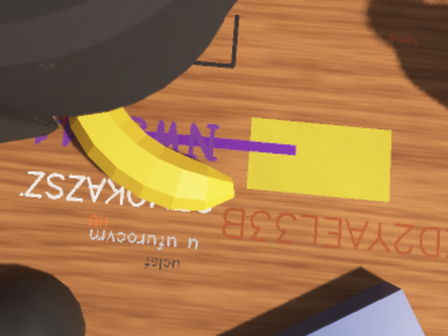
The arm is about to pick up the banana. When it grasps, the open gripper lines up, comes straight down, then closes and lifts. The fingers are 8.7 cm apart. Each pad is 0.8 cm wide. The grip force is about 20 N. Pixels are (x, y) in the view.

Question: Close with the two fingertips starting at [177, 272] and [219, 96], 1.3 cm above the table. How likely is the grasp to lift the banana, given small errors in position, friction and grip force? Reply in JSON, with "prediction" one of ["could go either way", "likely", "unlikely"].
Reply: {"prediction": "could go either way"}
